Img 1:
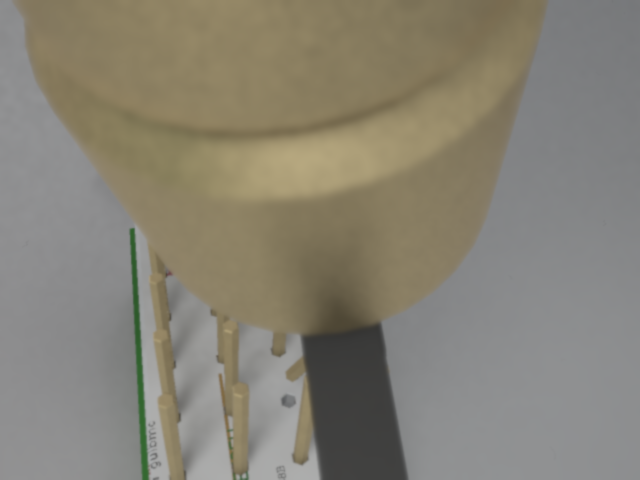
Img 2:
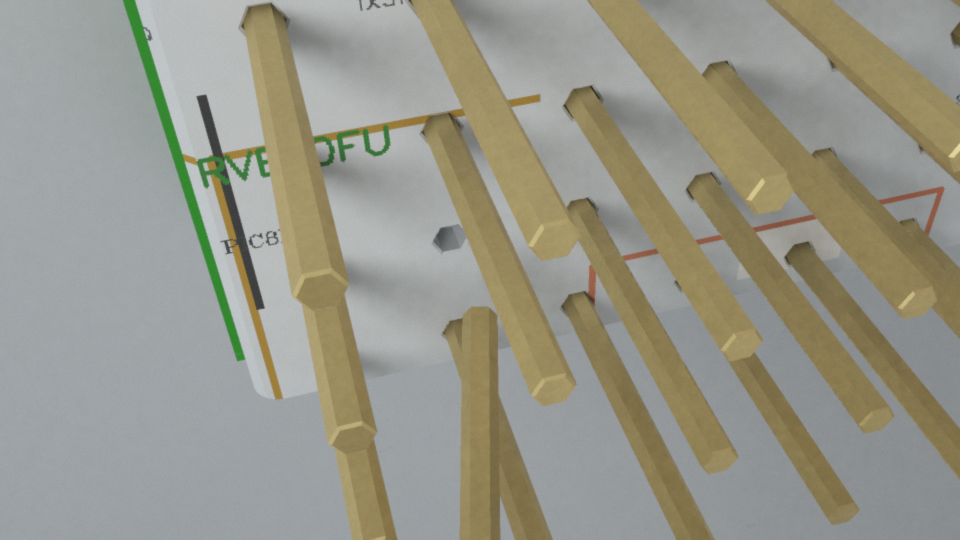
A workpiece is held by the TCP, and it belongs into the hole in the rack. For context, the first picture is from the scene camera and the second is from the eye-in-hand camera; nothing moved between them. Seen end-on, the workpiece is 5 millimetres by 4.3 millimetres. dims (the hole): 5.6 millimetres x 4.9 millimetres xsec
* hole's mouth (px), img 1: (288,400)
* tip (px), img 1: (291,375)
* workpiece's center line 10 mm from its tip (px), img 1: (301,366)
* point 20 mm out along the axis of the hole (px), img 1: (292,370)
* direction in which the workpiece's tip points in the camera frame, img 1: [-0.36, 0.45, 0.81]
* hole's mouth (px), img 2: (451,239)
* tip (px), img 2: (480,313)
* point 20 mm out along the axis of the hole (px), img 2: (485,328)
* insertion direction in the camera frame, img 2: [-0.26, -0.64, 0.73]
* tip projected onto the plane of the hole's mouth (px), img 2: (451,239)
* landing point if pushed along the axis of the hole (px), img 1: (288,400)
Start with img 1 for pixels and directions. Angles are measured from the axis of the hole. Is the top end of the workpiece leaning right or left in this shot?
Right.
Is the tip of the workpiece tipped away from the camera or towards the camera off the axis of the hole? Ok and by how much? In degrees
11.3° away
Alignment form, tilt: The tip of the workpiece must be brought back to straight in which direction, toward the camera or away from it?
The tip must be brought back 11.3° toward the camera.
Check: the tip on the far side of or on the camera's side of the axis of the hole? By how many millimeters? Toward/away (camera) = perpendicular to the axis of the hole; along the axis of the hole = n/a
0.0 mm
